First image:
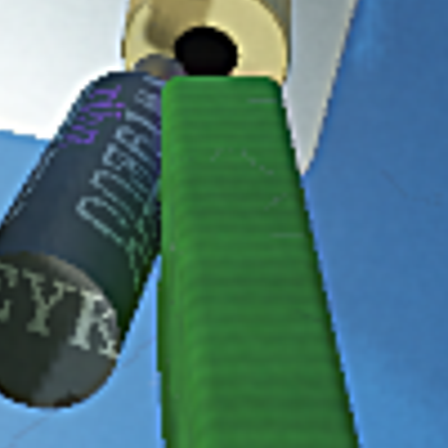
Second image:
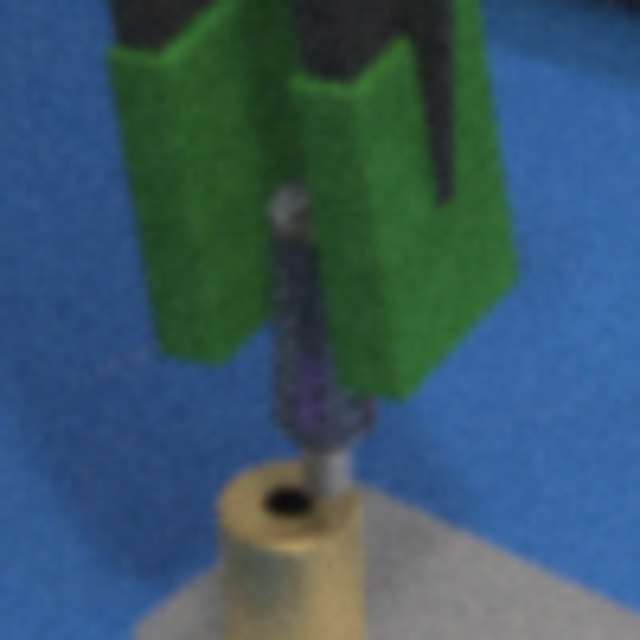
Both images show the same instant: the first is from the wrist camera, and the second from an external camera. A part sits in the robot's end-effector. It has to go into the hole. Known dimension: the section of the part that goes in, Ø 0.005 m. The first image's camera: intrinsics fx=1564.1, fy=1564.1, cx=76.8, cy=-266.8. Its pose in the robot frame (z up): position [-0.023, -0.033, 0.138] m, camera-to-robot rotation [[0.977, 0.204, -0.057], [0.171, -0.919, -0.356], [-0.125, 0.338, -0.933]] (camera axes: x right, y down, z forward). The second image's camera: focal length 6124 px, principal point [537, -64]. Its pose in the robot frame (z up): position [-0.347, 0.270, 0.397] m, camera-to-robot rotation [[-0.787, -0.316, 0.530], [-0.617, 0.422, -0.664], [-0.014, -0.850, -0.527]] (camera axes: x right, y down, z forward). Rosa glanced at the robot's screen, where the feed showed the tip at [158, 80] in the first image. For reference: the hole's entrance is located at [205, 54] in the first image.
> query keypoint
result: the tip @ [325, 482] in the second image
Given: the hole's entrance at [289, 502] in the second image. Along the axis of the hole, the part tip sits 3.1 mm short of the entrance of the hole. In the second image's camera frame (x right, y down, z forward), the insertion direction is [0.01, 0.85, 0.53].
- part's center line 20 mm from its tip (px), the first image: [105, 188]
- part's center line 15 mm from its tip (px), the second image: [324, 382]
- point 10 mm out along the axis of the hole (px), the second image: [285, 422]
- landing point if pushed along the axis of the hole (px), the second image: [326, 507]
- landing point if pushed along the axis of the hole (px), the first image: [161, 61]
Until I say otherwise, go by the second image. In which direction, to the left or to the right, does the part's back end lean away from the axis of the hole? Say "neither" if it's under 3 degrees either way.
neither
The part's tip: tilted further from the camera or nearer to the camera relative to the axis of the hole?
further
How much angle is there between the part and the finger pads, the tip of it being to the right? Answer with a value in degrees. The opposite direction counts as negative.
-14
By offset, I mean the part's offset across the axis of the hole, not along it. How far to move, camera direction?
1.1 mm away from the camera.
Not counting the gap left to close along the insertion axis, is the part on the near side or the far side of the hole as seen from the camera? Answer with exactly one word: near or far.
near
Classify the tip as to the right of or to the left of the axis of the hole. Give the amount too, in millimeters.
3.7 mm right
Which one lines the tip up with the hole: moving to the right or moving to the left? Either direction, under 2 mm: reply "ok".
left
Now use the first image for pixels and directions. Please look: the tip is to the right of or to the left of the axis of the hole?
left
